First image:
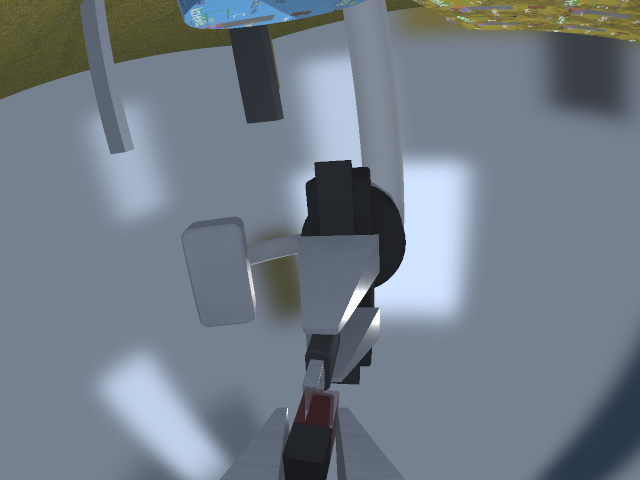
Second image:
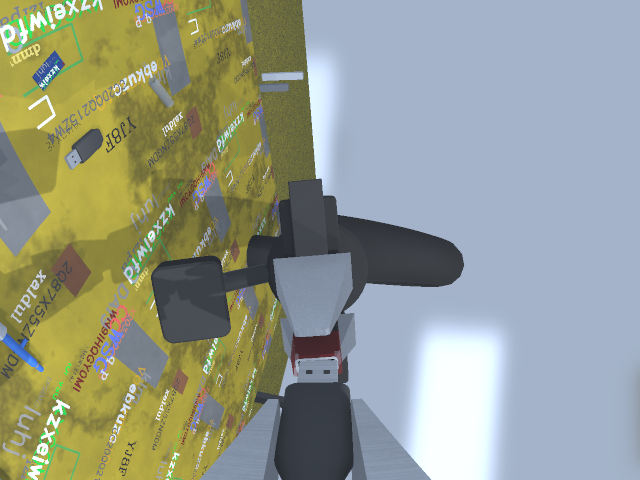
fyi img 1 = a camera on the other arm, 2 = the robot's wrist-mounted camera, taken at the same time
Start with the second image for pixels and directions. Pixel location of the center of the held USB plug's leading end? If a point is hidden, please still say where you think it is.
(318, 365)

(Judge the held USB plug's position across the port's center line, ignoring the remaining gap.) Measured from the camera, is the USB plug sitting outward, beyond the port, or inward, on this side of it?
Inward

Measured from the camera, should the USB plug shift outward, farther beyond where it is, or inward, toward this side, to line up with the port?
Outward

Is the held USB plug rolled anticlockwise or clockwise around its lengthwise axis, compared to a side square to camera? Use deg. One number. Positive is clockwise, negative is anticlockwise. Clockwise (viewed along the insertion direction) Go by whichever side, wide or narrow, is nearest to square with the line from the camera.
-5

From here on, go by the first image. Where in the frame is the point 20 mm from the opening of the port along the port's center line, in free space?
(331, 367)

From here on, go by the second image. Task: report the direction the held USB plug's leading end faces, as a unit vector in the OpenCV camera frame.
[0.05, -0.33, 0.94]

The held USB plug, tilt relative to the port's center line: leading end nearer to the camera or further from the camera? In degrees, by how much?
0 degrees

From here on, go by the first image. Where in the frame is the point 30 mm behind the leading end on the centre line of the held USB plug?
(326, 340)

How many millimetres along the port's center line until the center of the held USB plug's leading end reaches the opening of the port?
5 mm

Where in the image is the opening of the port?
(321, 410)

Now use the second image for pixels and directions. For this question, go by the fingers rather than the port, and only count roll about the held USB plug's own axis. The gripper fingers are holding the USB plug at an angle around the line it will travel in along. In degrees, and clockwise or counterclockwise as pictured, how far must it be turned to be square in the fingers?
3 degrees, clockwise

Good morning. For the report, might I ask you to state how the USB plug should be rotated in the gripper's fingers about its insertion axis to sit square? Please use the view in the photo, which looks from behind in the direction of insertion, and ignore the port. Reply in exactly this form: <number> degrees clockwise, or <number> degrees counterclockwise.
3 degrees clockwise

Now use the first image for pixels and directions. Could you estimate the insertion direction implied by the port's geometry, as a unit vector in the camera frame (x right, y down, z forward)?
[-0.20, 0.30, -0.93]

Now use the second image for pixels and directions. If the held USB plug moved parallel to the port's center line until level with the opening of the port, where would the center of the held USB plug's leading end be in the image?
(318, 355)

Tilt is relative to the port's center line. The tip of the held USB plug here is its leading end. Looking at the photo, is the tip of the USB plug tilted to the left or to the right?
To the right.

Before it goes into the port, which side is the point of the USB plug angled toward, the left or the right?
It's angled toward the right.

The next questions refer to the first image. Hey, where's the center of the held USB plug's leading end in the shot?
(310, 399)

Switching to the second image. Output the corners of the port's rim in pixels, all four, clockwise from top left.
(297, 361), (334, 358), (335, 369), (299, 371)

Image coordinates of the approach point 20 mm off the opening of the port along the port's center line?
(317, 408)

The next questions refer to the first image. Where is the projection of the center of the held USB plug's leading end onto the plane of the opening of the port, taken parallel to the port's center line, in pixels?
(307, 410)

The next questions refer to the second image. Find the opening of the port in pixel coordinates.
(316, 365)

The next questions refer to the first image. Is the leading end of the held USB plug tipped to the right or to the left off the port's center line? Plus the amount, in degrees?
Right, 1 degree
